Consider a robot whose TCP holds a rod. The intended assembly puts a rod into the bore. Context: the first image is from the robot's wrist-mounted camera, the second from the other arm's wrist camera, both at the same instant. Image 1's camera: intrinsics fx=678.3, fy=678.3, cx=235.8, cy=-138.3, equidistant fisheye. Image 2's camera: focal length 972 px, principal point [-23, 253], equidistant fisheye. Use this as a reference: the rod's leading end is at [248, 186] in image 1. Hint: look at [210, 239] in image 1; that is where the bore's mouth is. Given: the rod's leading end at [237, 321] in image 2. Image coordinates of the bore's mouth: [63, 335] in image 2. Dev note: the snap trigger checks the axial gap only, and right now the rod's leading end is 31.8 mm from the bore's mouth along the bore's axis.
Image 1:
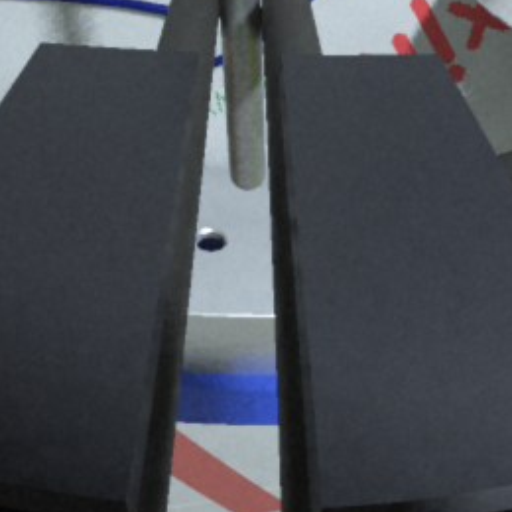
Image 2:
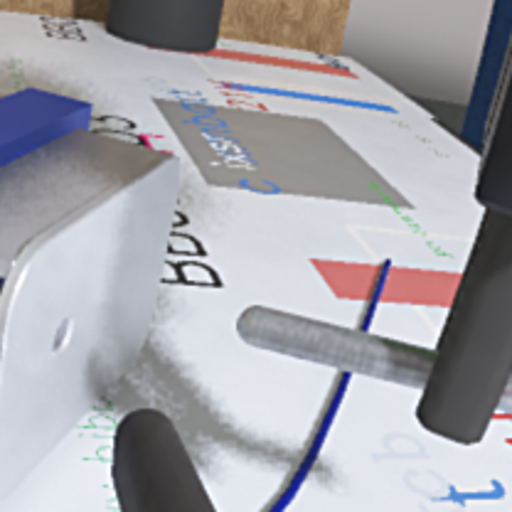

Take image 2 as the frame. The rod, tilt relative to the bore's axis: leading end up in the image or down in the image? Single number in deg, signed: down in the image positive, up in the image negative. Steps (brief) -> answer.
Leading end at [237, 321]
30 mm back along its center line: [421, 368]
If it were straight, that would be at [416, 383]
The difference has a component of 16.5 px up in the image
At about 6.59 px/mm, that's 16.5 / 6.59 = 2.5 mm
Its tail end leans asin(2.5 / 30) = 5° that way, so its leading end points down in the image
=> 5
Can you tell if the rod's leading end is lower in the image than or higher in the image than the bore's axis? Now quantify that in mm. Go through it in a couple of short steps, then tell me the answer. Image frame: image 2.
Leading end at [237, 321], bore at [63, 335]
Gap along the axis ≈ 31.8 mm
Pushed straight in, it lands at [59, 259]
Its miss has a component of 70.7 px up in the image
Scale that way ≈ 5.73 px/mm
Offset = 70.7 / 5.73 = 12.3 mm
=> Higher, 12.3 mm
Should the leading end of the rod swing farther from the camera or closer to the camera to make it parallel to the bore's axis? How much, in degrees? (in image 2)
Farther, 2°
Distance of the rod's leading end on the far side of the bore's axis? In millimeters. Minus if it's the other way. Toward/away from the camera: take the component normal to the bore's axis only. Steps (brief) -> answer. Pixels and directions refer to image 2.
Image 2: leading end at [237, 321], bore at [63, 335]
Image 1: leading end at [248, 186], bore at [210, 239]
Let g be the gap along the axis, d the offset away from image 2's camera, and s the offset downward in image 2
s ≈ -12.3 mm
In image 2 it looks 25.0 mm out along the axis: 0.95 g + 0.32 d + 0.01 s = 25.0
In image 1 it looks 6.7 mm across the axis (right is positive): -0.85 d + 0.52 s = 6.7
Solving: g = 31.6 mm, d = -15.4 mm
=> -15.4
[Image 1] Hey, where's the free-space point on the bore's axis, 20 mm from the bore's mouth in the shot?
[211, 174]
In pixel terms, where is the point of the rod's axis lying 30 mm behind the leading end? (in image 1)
[242, 49]
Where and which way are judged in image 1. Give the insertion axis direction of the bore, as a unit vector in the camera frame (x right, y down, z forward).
[-0.02, 0.98, 0.20]
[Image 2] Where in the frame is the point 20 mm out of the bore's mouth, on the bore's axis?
[163, 373]
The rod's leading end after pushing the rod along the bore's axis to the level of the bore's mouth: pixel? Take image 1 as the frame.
[242, 297]
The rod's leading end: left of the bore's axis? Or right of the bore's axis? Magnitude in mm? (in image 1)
Right, 7.3 mm
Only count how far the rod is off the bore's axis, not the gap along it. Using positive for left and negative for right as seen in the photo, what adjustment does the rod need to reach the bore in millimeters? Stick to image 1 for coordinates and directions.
+7.3 mm
